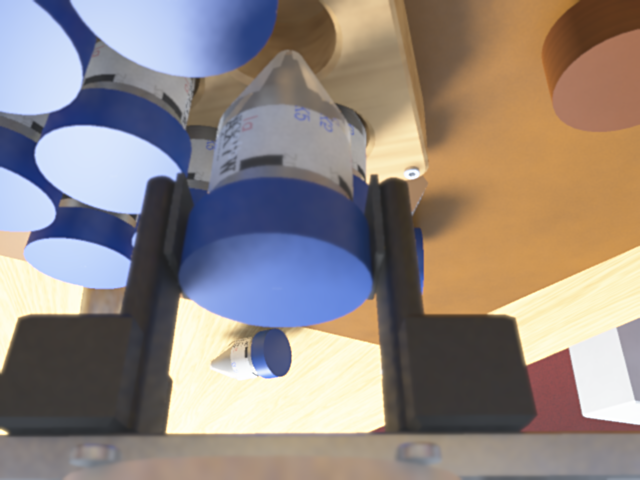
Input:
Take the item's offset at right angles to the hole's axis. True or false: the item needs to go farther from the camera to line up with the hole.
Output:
True
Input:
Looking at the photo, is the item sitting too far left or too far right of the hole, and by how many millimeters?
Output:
Too far right, 3.8 mm
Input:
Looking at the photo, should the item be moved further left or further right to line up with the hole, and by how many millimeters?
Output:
Further left, 3.8 mm
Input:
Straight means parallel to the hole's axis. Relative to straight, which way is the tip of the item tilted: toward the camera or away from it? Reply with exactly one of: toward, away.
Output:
away
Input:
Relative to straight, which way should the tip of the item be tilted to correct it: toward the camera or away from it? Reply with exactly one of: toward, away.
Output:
toward
